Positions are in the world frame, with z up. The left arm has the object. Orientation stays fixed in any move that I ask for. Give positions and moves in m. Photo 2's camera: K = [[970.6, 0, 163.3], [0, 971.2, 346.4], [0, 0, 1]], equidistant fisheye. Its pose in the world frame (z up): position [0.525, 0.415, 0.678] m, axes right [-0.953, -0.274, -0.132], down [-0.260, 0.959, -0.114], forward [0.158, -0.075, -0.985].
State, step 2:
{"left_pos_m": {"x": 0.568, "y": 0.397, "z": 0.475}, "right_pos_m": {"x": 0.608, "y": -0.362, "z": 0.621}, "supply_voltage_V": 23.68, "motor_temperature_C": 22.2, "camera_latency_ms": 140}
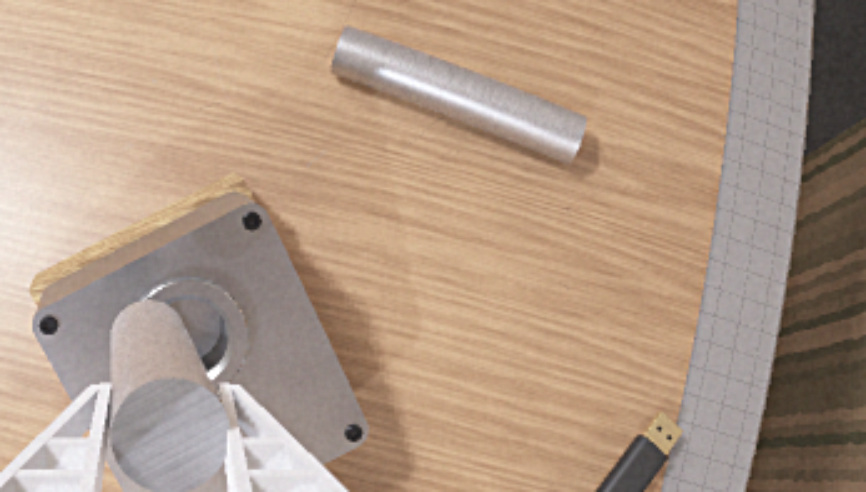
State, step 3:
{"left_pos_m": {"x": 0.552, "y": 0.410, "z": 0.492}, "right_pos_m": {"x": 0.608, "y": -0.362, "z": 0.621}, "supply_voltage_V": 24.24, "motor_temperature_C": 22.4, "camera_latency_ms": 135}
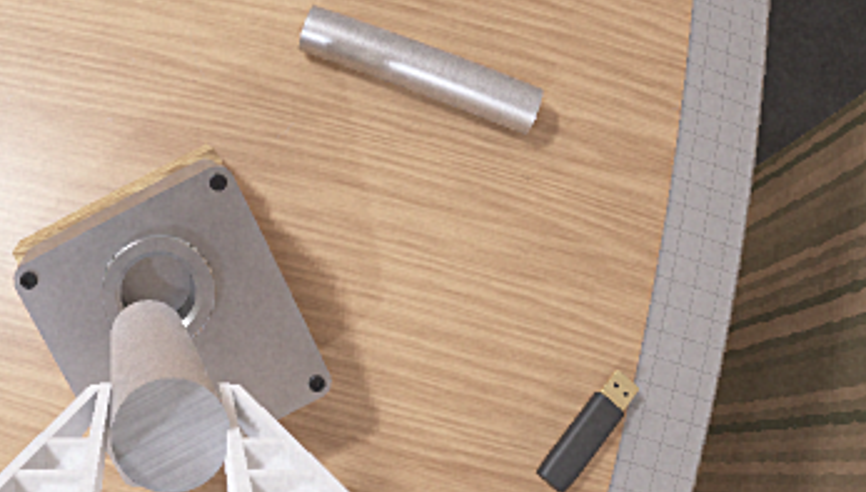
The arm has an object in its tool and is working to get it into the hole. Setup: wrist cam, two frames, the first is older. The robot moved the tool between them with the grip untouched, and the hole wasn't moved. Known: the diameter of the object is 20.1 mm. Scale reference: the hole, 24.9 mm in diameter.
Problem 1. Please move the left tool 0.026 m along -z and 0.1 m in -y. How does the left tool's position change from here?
{"x": 0.000, "y": -0.100, "z": -0.026}
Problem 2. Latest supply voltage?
24.24 V
